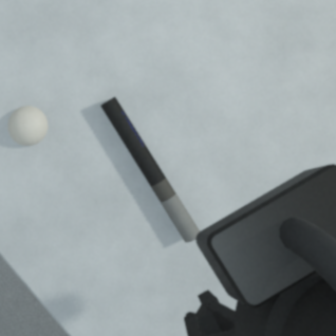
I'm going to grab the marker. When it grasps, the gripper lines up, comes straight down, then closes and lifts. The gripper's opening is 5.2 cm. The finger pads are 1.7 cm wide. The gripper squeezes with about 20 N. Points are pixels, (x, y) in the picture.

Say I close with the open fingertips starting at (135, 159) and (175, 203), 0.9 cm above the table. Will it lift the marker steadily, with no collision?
No
